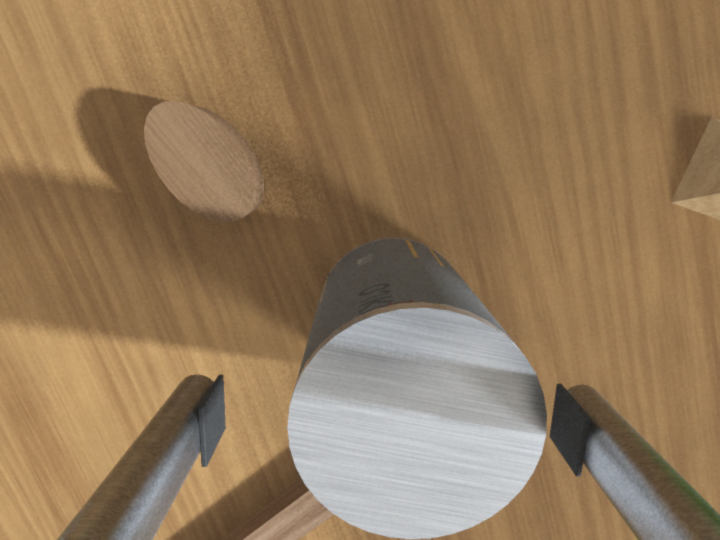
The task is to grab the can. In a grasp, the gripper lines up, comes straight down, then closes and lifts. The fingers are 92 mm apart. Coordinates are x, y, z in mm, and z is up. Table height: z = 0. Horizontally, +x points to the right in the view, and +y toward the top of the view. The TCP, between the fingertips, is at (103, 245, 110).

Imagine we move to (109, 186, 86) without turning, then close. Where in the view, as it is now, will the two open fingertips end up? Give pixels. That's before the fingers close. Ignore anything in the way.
(273, 516) and (528, 522)

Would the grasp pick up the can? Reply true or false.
false
